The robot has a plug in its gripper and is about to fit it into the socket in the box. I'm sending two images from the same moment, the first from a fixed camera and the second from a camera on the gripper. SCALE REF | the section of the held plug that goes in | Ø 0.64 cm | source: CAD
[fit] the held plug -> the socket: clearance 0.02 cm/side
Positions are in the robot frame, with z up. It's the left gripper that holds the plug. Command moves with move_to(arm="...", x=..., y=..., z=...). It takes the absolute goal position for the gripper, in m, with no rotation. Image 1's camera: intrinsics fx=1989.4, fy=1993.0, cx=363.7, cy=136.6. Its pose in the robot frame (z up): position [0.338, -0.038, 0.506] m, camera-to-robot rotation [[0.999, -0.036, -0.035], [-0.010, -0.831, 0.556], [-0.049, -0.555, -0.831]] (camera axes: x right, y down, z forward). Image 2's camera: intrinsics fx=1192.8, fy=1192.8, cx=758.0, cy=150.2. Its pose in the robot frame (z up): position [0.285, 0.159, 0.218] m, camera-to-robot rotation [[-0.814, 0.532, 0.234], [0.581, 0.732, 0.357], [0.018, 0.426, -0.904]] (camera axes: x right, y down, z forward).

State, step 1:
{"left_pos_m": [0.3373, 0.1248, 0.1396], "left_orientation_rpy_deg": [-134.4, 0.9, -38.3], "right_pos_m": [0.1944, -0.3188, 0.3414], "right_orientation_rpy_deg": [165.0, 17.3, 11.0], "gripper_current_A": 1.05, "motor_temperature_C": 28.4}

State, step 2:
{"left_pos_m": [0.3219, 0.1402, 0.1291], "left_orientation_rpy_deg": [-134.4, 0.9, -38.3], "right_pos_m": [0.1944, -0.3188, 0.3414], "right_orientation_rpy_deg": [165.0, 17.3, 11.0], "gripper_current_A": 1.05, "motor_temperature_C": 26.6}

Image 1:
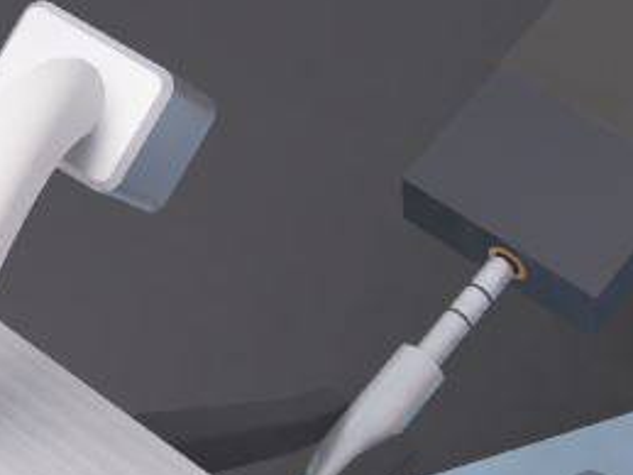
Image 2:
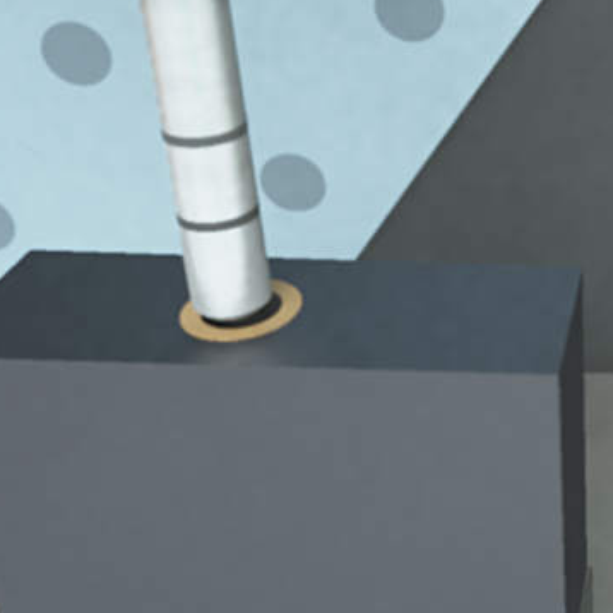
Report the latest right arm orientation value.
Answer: [165.0, 17.3, 11.0]
